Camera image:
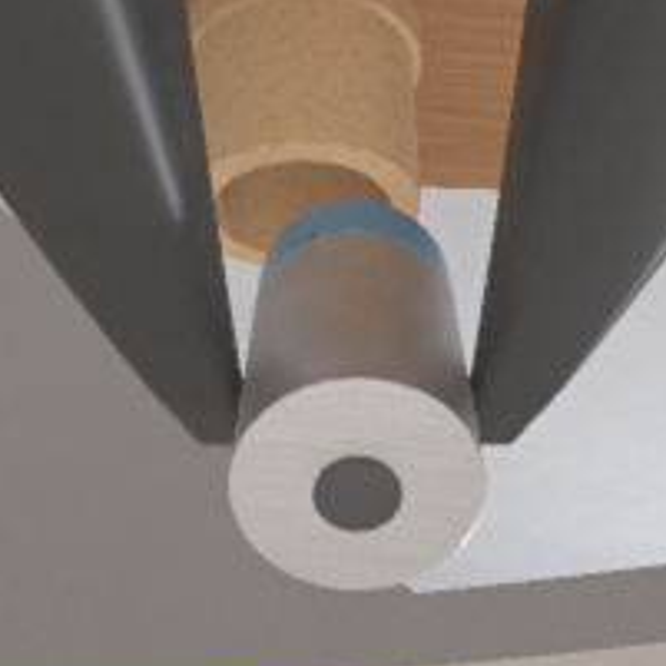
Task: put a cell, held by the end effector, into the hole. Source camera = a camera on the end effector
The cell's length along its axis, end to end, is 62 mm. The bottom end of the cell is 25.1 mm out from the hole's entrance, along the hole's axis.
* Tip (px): (354, 289)
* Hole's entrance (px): (302, 211)
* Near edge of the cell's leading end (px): (355, 199)
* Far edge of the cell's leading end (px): (353, 373)
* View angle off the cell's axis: 25°
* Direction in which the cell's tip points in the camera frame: [-0.01, -0.52, 0.86]
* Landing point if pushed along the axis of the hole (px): (351, 168)
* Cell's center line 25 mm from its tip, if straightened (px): (358, 423)

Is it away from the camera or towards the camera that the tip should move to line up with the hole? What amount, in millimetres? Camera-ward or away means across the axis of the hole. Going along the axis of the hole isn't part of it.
14.4 mm away

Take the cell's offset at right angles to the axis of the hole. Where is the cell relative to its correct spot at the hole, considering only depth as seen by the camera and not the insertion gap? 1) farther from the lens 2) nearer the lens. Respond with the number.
2

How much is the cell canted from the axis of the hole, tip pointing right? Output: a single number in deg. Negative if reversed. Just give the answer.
1

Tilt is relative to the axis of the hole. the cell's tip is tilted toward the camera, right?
no

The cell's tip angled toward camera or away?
away
